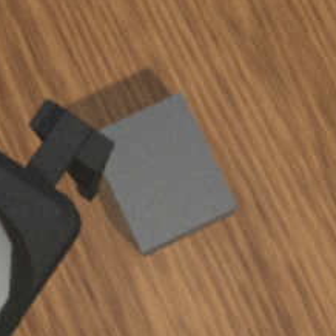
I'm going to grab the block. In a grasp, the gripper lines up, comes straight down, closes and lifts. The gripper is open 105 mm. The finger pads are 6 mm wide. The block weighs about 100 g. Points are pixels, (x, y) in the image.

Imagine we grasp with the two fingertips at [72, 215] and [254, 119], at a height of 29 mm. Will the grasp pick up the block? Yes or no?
Yes
